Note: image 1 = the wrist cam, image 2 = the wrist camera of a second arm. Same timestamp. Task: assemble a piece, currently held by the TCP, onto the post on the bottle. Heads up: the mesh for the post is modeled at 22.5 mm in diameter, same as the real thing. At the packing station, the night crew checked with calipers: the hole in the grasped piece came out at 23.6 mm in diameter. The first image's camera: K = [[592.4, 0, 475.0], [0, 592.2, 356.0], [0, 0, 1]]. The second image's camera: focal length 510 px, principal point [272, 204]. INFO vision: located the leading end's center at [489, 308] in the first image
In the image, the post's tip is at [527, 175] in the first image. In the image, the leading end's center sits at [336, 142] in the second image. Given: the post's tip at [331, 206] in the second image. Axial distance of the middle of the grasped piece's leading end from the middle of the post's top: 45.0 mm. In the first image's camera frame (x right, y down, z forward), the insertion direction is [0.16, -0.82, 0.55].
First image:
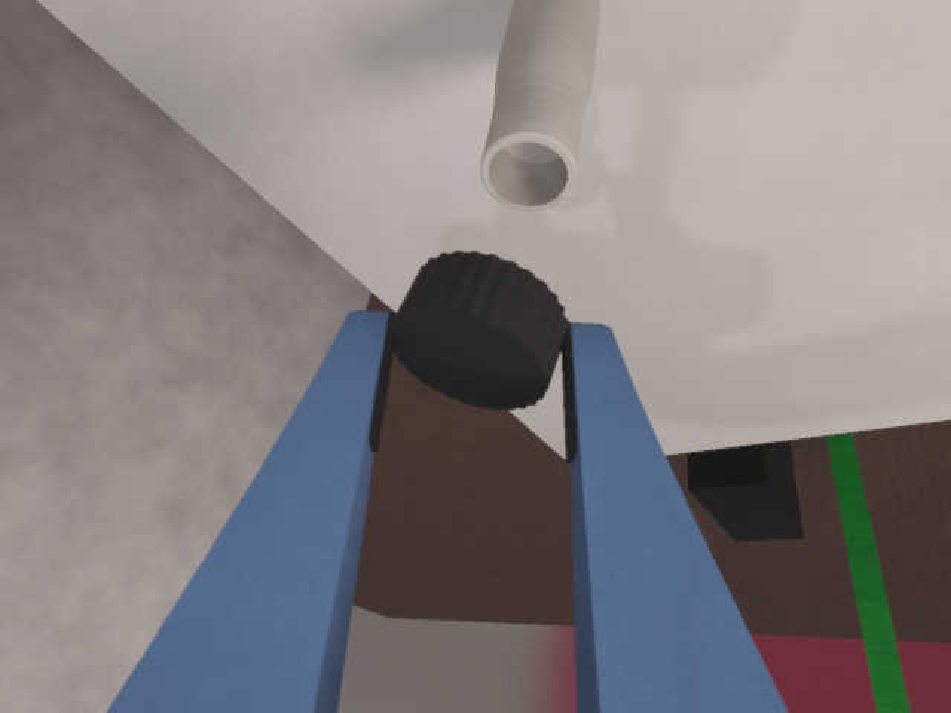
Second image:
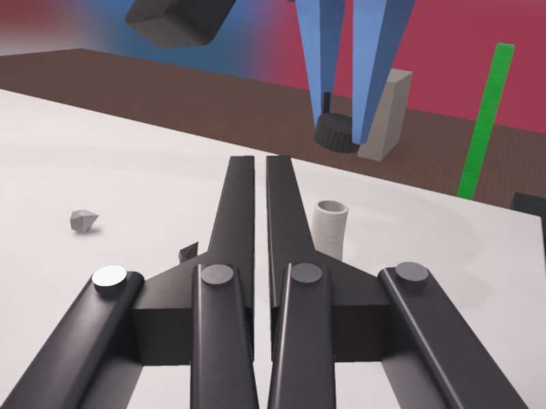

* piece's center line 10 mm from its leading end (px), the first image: [471, 351]
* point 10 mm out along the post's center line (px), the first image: [522, 205]
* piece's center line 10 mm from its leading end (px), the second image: [340, 127]
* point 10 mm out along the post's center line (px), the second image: [333, 192]
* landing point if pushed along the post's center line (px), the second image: [326, 208]
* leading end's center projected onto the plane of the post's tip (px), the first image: [519, 152]

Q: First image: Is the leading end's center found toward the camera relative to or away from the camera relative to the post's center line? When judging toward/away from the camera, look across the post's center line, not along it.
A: toward

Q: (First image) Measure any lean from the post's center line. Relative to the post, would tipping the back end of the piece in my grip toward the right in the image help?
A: Yes

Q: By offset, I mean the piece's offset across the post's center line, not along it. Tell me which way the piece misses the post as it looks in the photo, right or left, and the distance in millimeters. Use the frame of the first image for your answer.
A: Left, 2.8 millimeters

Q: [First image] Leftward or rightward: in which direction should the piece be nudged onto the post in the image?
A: Rightward
